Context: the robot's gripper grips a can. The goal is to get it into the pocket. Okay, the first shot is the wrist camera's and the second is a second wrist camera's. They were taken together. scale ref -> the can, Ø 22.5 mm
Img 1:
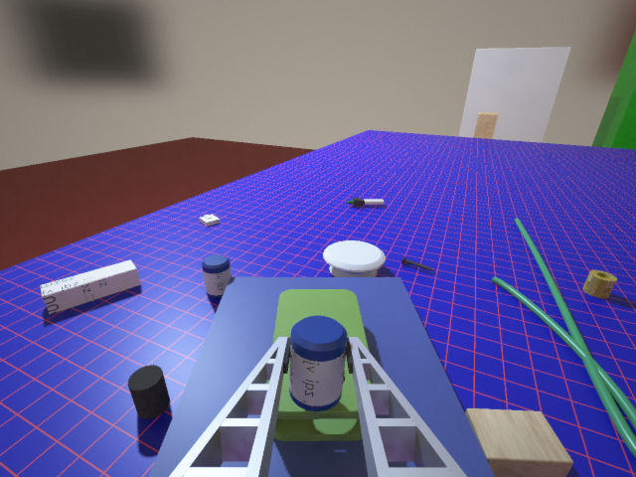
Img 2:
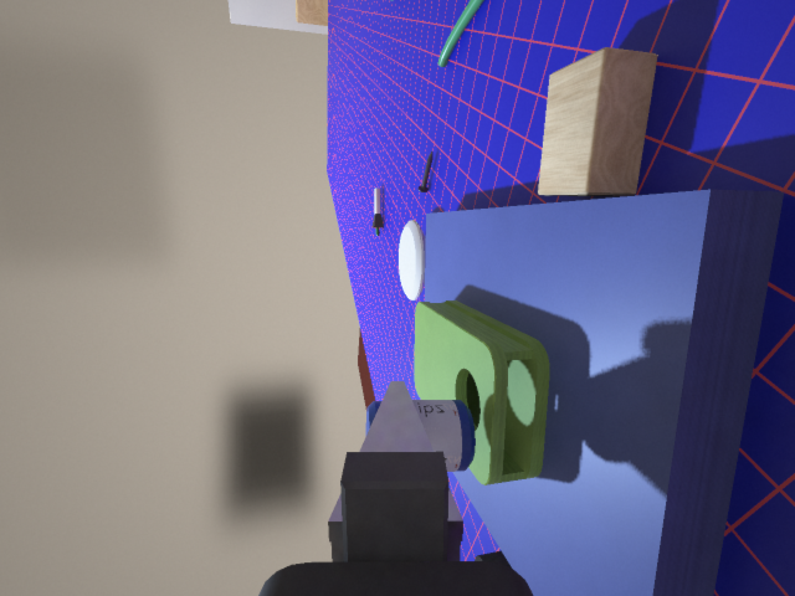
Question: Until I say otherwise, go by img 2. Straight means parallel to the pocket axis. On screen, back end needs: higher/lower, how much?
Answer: Lower, 4.7°
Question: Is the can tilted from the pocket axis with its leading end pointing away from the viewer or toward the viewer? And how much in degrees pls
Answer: Toward, 4.5°
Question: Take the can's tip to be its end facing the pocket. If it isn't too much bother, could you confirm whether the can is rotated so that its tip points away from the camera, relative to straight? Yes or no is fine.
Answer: No
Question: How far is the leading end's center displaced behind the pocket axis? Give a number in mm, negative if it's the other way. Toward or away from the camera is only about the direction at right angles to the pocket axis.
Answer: -14.0
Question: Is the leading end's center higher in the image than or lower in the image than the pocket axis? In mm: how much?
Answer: Lower, 11.5 mm
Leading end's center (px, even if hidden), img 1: [315, 393]
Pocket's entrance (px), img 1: [321, 372]
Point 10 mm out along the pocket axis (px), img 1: [322, 357]
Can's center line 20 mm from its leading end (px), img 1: [317, 355]
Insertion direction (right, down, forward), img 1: [-0.02, 0.90, 0.43]
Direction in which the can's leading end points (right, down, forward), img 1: [-0.05, 0.94, 0.33]
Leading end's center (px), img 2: [466, 434]
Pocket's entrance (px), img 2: [466, 399]
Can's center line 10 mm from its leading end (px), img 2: [437, 434]
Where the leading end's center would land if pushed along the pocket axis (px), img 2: [487, 431]
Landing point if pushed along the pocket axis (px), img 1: [315, 405]
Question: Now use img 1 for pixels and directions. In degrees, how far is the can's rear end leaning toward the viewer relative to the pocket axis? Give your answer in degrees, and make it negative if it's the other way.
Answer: -6.3
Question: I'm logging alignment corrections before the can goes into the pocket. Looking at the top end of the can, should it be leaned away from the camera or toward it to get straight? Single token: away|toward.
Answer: toward
